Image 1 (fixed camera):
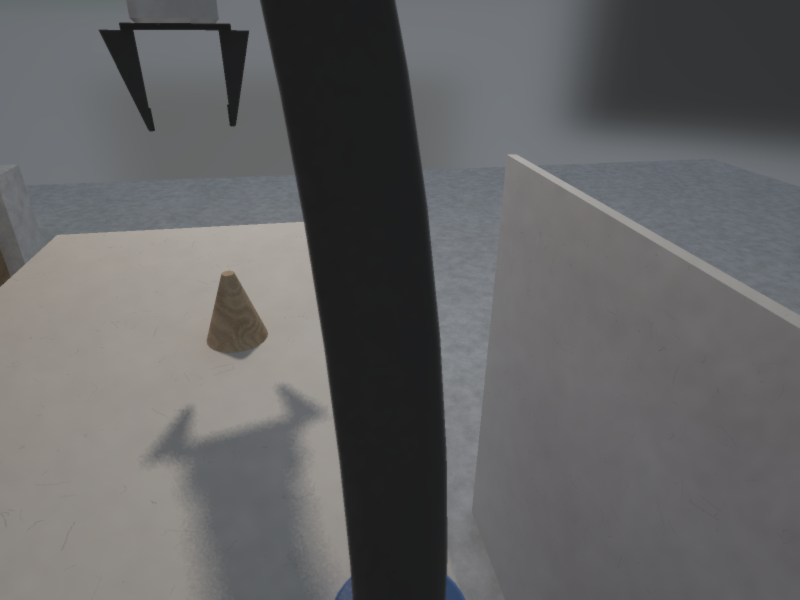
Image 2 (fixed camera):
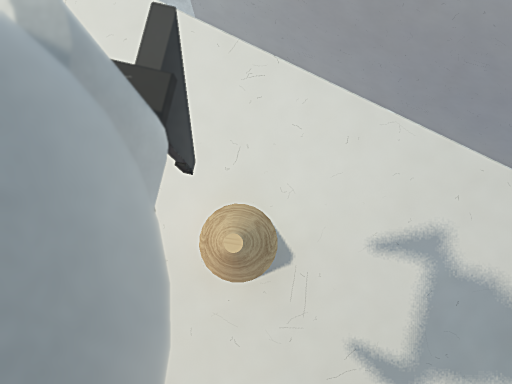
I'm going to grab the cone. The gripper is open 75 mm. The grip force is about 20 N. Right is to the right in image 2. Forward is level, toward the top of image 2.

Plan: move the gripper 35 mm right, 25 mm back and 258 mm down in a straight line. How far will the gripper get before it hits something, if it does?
About 197 mm
